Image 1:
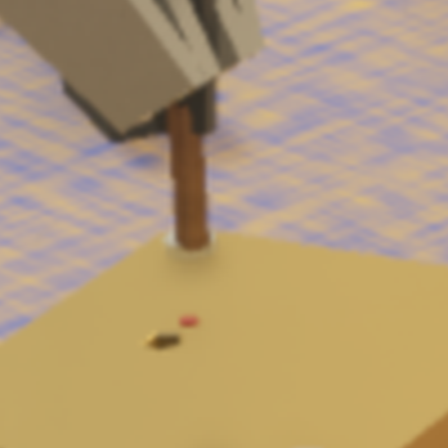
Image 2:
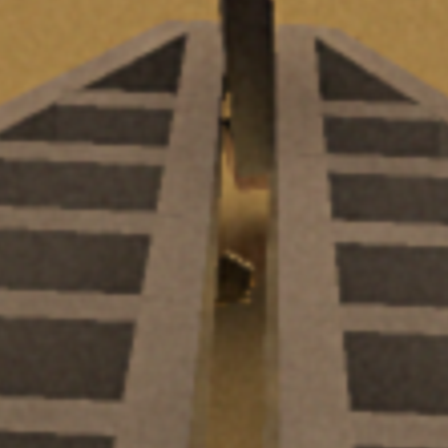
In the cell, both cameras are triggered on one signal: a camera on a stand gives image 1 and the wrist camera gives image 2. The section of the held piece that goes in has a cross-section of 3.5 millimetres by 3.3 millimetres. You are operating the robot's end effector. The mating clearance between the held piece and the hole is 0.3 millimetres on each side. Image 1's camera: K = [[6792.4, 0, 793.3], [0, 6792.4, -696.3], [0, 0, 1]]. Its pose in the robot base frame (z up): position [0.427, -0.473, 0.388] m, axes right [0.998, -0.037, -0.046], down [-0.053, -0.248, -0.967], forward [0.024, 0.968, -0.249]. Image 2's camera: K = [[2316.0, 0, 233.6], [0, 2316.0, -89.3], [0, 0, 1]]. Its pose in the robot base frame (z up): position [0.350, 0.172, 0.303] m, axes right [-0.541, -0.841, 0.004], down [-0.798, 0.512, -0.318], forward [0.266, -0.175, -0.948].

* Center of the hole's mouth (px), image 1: [163, 341]
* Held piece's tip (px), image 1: [194, 246]
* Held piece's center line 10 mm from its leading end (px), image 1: [188, 150]
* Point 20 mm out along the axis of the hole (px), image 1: [149, 152]
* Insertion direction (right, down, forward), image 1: [0.05, 0.97, 0.25]
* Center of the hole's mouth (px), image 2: [228, 279]
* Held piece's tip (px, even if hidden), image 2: [251, 172]
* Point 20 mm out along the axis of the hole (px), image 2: [229, 231]
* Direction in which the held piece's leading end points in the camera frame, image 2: [0.02, 0.32, 0.95]
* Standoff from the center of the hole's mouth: 11.7 mm
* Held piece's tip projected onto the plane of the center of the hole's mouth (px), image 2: [249, 204]
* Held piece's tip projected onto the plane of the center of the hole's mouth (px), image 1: [202, 357]
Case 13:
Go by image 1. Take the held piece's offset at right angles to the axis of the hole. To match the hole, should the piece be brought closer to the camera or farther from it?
Farther
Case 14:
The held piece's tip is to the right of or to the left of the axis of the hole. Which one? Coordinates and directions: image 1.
Right
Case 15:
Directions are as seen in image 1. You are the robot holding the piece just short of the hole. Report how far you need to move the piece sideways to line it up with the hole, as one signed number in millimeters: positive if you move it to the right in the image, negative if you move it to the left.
-3.7 mm
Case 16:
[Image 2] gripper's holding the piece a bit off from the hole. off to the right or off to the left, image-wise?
to the right
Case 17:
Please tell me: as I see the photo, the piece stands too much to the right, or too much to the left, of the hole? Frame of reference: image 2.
Too much to the right
